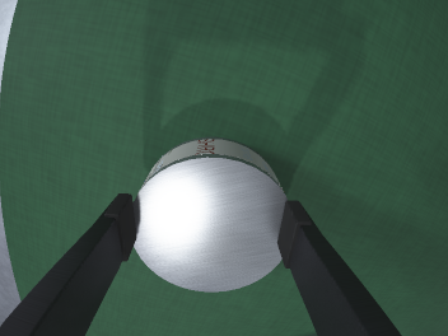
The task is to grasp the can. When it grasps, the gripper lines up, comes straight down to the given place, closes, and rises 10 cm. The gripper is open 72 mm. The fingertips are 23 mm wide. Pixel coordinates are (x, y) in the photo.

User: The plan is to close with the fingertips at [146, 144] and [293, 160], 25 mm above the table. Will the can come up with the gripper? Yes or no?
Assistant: No
